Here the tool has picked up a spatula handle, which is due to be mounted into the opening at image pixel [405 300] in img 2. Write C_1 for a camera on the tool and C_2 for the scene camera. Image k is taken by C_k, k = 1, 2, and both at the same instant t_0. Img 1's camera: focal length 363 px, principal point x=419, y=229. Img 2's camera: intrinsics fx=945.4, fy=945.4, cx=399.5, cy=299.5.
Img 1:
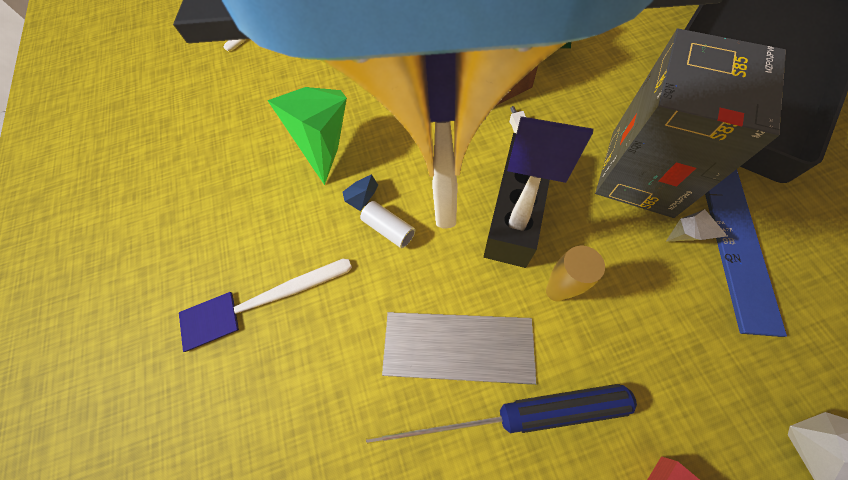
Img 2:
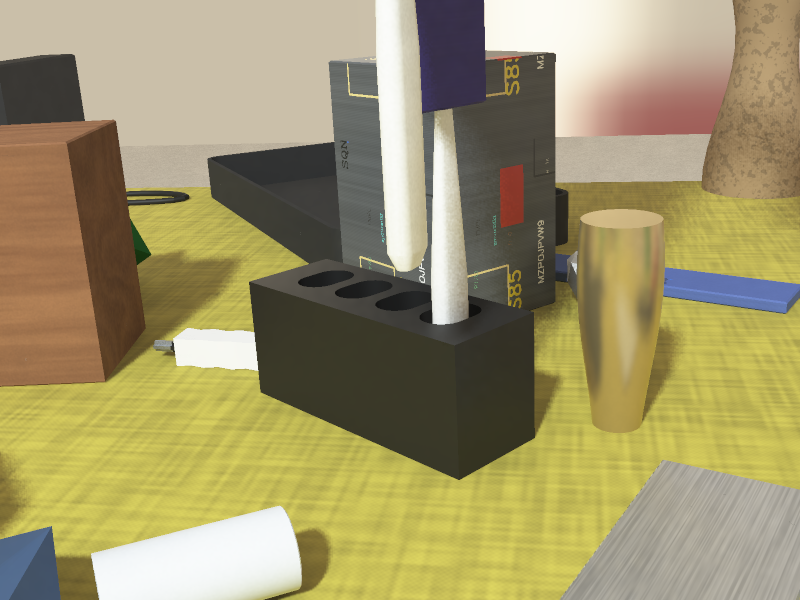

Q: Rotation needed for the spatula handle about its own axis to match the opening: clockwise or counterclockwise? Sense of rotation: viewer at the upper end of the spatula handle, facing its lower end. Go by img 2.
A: clockwise

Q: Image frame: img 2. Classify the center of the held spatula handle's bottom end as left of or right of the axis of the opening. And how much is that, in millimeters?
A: right, 1.2 mm

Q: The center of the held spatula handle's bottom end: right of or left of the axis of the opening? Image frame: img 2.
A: right

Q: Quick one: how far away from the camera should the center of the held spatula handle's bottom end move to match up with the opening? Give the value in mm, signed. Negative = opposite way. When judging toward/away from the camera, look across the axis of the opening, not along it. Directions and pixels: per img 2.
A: 61.1

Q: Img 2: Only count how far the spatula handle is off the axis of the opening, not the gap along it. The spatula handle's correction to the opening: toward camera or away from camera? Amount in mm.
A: Away from camera, 61.1 mm.
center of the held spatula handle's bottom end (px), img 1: x=446, y=225
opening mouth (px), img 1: x=523, y=198
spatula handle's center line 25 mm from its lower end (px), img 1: x=445, y=205
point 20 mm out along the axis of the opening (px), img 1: x=529, y=182
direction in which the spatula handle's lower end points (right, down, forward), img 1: [0.08, 0.41, 0.91]
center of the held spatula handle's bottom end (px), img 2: x=408, y=266
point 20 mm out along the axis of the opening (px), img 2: x=401, y=232
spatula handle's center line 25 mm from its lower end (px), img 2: x=402, y=149
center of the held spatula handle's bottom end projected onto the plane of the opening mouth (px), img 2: x=414, y=387
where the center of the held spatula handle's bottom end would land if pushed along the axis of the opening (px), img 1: x=446, y=243
